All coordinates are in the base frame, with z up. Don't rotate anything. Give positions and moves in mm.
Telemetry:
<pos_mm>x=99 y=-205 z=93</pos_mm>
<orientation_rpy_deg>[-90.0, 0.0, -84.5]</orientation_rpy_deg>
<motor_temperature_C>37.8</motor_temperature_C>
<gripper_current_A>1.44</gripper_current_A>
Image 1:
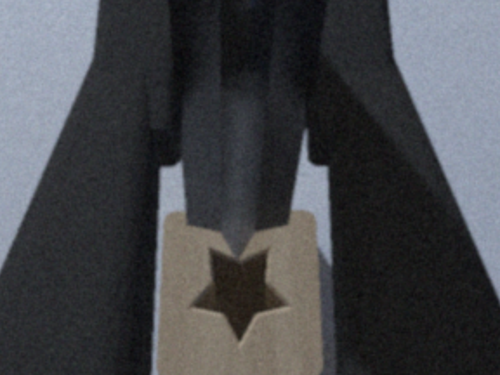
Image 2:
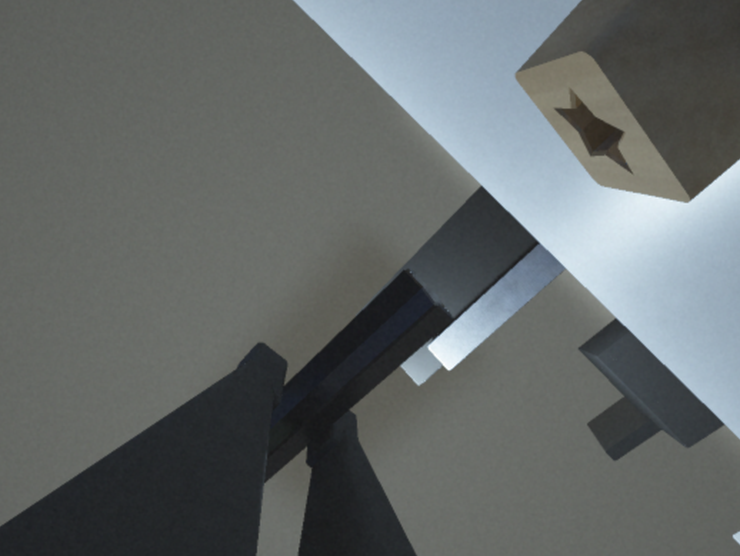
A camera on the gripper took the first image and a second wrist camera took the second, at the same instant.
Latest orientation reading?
[-90.0, 0.0, -84.5]
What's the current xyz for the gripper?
x=99 y=-205 z=93
